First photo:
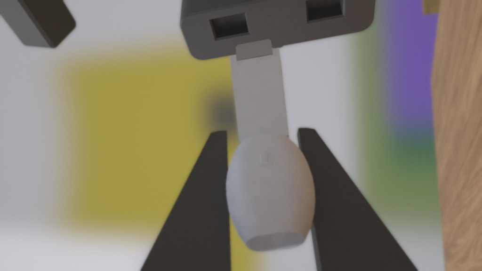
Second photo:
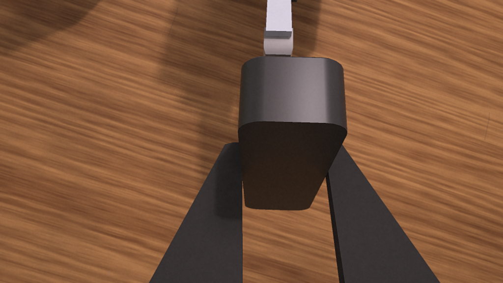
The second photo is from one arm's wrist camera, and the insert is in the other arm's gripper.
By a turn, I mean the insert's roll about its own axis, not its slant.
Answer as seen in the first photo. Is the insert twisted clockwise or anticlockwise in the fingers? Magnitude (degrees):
11 degrees anticlockwise
